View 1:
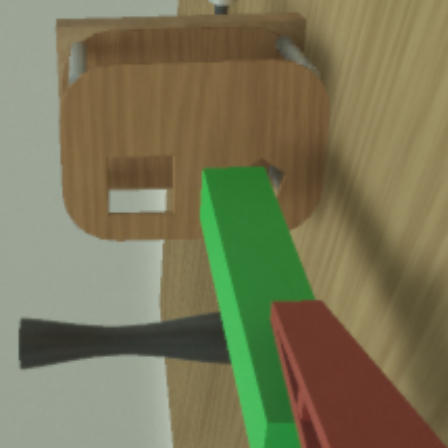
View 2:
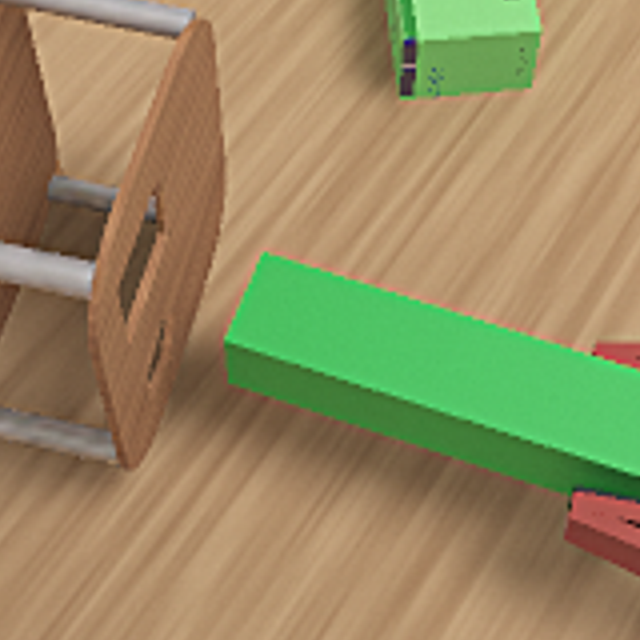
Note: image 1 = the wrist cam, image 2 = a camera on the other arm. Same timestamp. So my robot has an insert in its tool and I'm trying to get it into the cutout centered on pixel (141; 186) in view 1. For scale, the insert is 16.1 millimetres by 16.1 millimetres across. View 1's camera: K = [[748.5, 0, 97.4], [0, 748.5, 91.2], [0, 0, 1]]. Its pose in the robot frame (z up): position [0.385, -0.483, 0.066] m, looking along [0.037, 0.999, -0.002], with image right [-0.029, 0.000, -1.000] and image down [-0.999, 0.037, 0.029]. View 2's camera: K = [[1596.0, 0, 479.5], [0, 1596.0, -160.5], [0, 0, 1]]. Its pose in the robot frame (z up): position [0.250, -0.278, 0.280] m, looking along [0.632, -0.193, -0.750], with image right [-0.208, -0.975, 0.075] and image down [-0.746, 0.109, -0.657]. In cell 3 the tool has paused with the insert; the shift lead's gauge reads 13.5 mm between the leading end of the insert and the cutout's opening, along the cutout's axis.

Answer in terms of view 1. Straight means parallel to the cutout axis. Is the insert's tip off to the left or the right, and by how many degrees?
The right, 1.7°

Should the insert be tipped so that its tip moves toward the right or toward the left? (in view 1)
Its tip should move toward the left.

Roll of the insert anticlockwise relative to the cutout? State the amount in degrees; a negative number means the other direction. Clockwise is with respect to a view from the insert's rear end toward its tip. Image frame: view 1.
-0.8

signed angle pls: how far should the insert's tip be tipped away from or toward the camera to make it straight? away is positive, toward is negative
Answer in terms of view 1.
+5.7°

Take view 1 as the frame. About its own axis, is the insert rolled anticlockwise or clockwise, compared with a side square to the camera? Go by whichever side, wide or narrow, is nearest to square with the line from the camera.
Clockwise

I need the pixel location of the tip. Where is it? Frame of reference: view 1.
[231, 192]

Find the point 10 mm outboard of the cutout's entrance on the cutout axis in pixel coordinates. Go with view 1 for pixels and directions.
[143, 203]

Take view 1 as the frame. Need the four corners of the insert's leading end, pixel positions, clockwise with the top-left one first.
[202, 167], [264, 166], [259, 217], [199, 217]

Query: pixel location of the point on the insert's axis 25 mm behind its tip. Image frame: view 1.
[249, 252]

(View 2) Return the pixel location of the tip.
[245, 317]

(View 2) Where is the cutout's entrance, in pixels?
[144, 260]

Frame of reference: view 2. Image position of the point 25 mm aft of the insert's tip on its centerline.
[390, 364]

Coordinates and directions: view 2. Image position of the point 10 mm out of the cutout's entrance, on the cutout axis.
[209, 273]

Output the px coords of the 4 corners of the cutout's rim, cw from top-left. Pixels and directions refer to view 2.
[159, 177], [168, 234], [130, 342], [118, 288]

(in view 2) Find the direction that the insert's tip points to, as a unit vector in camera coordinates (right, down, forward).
[-0.96, -0.26, 0.14]

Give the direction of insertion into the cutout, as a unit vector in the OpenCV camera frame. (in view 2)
[-0.98, -0.19, 0.07]

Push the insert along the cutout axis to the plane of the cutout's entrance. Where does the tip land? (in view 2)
[165, 300]

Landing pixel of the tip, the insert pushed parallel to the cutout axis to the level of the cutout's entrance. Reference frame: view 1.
[223, 169]

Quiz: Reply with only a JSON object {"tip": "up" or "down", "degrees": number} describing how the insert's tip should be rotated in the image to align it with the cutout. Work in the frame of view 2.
{"tip": "down", "degrees": 5.3}

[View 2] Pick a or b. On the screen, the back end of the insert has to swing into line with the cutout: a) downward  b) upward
b
